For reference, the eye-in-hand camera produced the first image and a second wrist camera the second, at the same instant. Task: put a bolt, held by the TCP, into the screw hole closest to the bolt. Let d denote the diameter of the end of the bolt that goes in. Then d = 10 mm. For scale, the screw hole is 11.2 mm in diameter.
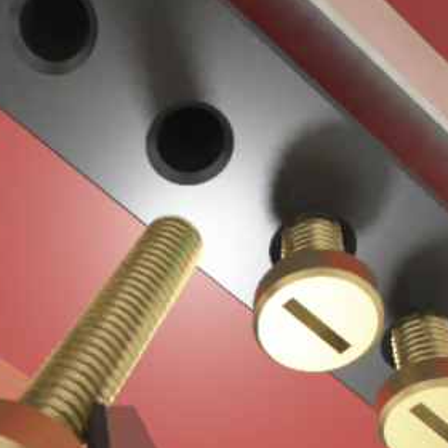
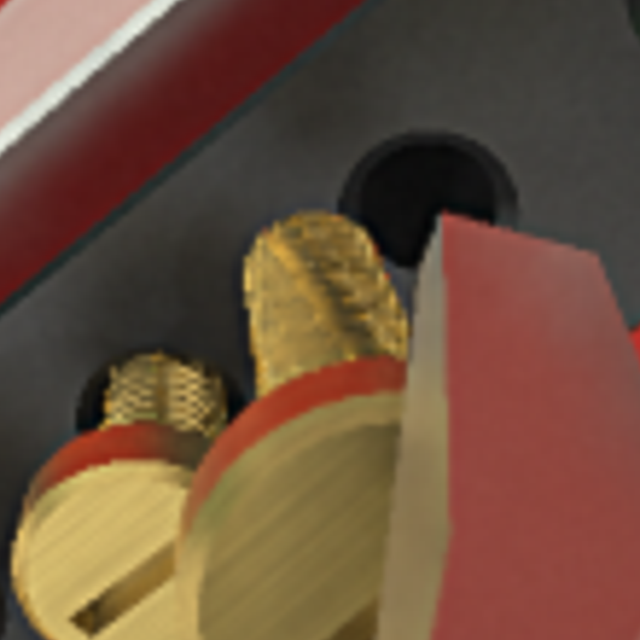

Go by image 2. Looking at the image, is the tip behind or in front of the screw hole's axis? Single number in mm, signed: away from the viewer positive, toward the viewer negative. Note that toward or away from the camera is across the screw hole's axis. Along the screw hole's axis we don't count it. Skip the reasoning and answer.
-2.8
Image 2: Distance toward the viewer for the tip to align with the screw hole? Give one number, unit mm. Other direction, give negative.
-2.8
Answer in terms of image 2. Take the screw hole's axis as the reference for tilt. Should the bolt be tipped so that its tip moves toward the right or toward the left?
Its tip should move toward the right.
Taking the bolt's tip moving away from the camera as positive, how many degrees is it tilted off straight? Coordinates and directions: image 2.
12°
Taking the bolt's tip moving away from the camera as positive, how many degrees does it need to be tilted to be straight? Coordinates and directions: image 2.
-12°
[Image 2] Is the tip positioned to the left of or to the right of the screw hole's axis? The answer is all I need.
left
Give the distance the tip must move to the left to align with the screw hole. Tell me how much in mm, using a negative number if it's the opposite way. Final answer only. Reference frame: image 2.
-8.8
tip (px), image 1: (173, 242)
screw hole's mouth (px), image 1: (189, 144)
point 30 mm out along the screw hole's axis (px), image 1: (172, 234)
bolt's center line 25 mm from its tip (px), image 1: (116, 325)
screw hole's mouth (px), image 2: (428, 215)
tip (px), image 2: (314, 277)
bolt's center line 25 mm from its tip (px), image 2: (339, 374)
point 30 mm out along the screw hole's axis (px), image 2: (450, 401)
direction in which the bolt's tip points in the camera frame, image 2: [-0.13, -0.32, 0.94]
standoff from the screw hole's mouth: 15.8 mm
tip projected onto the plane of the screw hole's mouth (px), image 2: (314, 189)
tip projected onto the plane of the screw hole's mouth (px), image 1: (181, 196)
